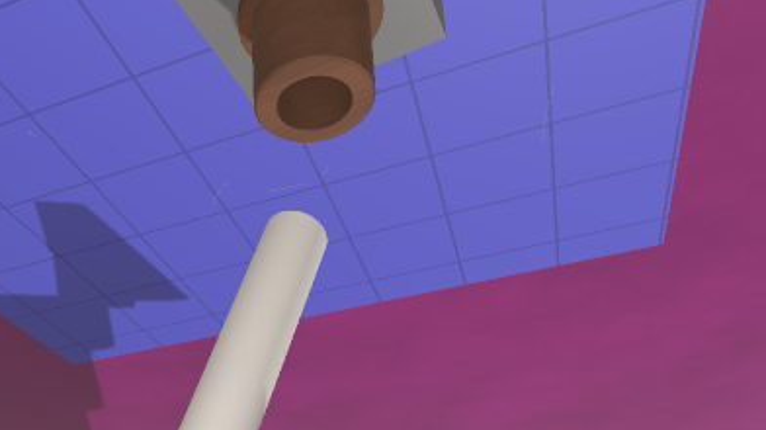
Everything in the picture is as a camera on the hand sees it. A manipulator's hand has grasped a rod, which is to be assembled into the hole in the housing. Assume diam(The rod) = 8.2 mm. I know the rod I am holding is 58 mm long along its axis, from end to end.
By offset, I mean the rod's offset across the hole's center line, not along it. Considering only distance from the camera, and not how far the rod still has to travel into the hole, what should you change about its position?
Move it farther from the camera

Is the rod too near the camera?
Yes

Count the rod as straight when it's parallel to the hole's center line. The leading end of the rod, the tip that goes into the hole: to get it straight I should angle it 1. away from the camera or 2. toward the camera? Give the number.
2

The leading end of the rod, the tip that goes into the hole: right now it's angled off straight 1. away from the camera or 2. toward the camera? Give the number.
1

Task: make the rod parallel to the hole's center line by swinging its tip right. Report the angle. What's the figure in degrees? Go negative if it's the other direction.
-17

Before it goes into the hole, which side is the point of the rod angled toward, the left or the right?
It's angled toward the right.
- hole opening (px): [314, 104]
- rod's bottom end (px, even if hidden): [297, 232]
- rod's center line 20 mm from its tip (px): [252, 344]
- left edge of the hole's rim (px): [276, 108]
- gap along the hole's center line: 23.3 mm
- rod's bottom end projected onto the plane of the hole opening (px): [291, 84]
